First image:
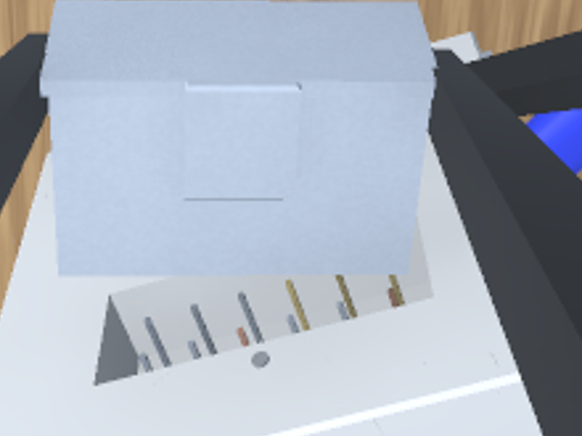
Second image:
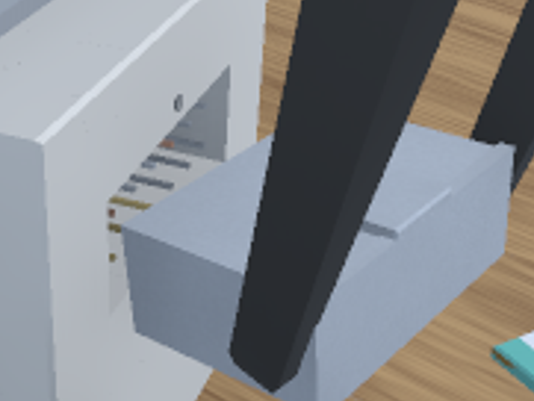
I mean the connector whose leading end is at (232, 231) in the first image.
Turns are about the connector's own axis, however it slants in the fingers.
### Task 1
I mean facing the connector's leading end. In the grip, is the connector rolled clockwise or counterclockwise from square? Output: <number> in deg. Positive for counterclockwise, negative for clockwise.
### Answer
-3

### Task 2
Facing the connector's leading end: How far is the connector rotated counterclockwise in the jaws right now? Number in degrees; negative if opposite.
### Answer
-3
